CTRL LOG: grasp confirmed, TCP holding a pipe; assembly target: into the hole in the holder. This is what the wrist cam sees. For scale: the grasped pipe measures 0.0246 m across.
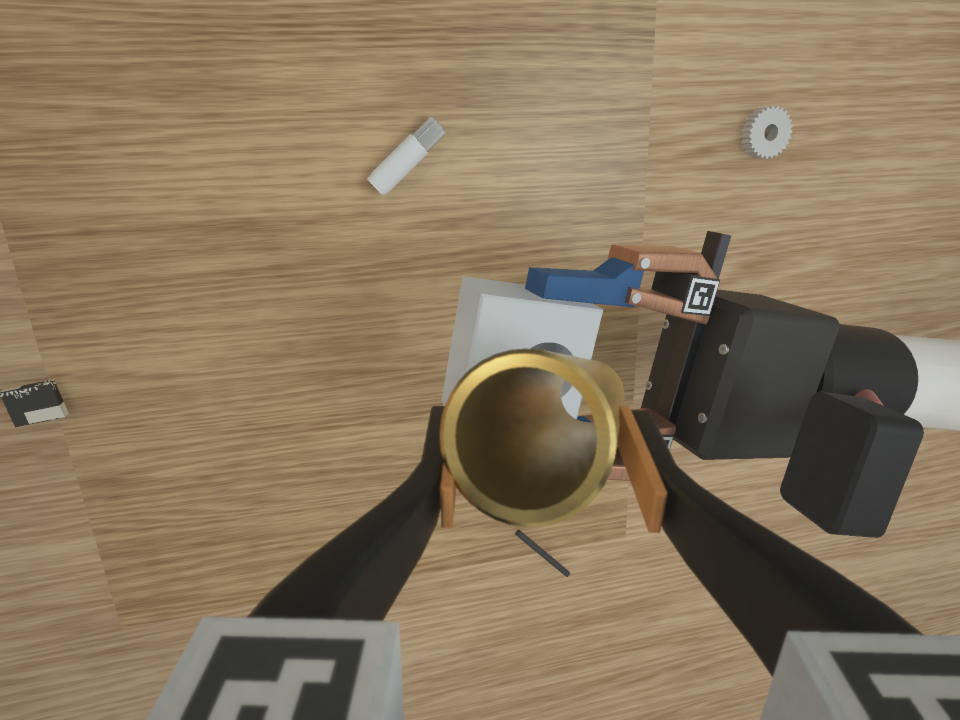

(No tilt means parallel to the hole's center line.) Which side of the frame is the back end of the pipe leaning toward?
Left

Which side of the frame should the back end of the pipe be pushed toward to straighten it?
Right

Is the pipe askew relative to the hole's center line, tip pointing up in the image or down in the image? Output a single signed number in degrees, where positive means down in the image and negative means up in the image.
19

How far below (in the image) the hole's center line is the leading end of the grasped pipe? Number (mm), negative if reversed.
-4.3

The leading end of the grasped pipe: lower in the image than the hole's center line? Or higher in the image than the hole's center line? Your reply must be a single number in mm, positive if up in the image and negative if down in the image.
4.3

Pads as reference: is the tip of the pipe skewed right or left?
Right

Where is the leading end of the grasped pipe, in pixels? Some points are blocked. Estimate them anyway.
(588, 394)

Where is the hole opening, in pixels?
(545, 373)

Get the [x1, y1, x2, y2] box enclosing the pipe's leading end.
[554, 360, 624, 429]

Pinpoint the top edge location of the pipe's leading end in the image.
(591, 360)

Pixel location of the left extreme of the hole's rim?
(514, 376)

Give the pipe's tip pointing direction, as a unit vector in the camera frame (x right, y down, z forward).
[0.25, 0.01, 0.97]

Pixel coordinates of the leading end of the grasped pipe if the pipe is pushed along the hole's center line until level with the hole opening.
(555, 362)
